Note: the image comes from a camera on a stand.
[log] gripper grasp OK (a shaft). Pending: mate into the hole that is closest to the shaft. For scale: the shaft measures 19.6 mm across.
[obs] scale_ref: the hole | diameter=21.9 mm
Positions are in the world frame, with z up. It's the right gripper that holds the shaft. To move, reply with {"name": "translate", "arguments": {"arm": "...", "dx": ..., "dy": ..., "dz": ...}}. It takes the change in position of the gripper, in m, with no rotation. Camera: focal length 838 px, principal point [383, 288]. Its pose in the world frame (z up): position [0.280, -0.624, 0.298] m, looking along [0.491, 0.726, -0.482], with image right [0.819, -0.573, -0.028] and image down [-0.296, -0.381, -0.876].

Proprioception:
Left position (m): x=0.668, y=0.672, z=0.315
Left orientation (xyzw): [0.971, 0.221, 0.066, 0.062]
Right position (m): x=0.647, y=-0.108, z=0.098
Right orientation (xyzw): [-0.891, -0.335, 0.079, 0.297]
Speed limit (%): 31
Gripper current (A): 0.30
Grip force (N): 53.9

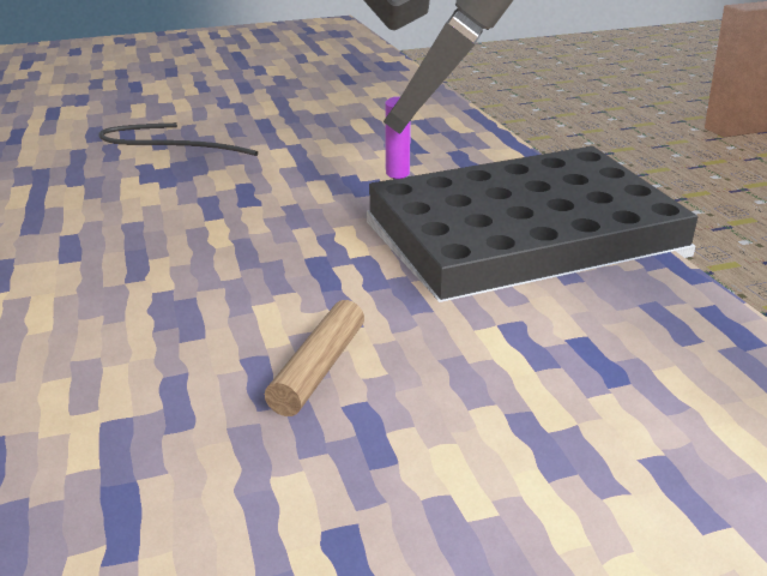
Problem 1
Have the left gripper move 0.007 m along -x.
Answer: {"name": "translate", "arguments": {"arm": "left", "dx": -0.007, "dy": 0.000, "dz": 0.000}}
